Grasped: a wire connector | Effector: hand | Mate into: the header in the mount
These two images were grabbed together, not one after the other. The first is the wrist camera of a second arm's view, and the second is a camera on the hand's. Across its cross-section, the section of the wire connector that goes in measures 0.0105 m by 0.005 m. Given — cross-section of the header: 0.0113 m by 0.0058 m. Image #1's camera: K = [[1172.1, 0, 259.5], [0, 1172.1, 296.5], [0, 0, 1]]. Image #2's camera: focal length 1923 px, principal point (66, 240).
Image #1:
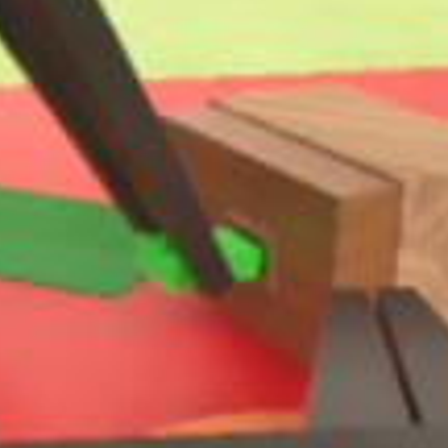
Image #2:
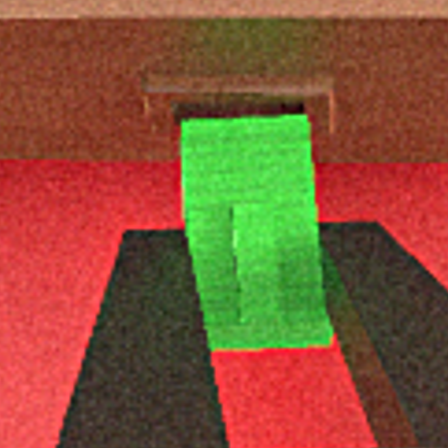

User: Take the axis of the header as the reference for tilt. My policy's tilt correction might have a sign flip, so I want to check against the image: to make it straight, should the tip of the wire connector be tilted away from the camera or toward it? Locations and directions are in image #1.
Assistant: The tip should be tilted toward the camera.
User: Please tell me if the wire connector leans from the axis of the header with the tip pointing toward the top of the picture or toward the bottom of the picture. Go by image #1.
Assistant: down
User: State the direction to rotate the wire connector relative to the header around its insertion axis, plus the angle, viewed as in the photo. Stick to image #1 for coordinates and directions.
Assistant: counterclockwise, 6°
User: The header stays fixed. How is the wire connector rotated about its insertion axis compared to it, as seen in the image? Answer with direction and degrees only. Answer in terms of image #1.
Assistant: clockwise 6 degrees
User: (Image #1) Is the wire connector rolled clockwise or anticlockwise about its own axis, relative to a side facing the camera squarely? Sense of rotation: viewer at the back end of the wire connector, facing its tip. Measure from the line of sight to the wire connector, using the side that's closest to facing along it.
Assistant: clockwise
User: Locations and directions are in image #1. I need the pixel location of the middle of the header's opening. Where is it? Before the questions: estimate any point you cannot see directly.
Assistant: (247, 250)
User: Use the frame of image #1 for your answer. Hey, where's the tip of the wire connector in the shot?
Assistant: (241, 252)
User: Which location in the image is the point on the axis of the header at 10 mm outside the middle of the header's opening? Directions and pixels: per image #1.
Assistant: (198, 260)
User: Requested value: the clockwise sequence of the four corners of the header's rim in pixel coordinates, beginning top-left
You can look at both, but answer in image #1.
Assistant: (231, 226), (264, 245), (263, 276), (230, 256)
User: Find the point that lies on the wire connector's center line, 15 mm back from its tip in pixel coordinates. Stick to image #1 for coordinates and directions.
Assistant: (172, 260)
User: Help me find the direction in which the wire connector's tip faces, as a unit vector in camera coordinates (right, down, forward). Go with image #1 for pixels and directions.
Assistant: [0.77, -0.12, 0.63]
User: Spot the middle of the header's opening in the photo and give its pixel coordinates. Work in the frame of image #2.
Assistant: (239, 114)
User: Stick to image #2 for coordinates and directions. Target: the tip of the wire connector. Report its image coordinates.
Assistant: (242, 129)
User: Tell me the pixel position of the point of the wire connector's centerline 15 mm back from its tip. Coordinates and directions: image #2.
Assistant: (254, 294)
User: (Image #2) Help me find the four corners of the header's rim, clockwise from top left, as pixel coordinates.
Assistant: (169, 101), (305, 102), (306, 127), (175, 126)
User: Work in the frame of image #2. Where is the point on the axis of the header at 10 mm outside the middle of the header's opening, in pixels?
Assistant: (235, 227)
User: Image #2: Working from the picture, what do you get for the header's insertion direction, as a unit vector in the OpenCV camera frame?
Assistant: [0.06, -0.95, 0.29]
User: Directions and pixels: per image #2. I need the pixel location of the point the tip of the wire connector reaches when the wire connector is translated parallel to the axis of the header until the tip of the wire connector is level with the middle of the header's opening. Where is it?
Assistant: (243, 114)
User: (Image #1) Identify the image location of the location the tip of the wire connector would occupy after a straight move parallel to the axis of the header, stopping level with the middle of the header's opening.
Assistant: (248, 250)
